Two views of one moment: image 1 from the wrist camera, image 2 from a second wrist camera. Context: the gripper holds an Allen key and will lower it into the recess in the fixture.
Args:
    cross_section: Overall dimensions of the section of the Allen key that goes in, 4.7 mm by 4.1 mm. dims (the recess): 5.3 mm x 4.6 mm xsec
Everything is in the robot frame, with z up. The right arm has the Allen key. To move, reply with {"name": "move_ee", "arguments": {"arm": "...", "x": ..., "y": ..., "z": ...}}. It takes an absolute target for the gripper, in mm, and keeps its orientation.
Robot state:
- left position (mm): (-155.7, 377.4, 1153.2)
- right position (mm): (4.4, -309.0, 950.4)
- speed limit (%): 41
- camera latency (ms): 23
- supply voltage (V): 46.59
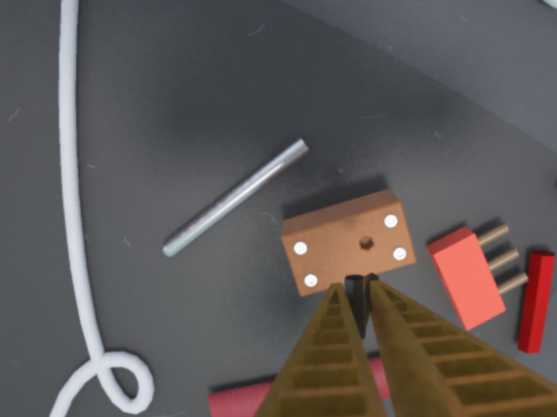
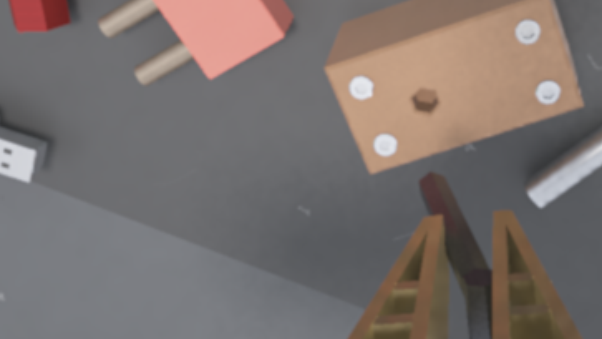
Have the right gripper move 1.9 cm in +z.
{"name": "move_ee", "arguments": {"arm": "right", "x": 4.4, "y": -309.0, "z": 969.4}}
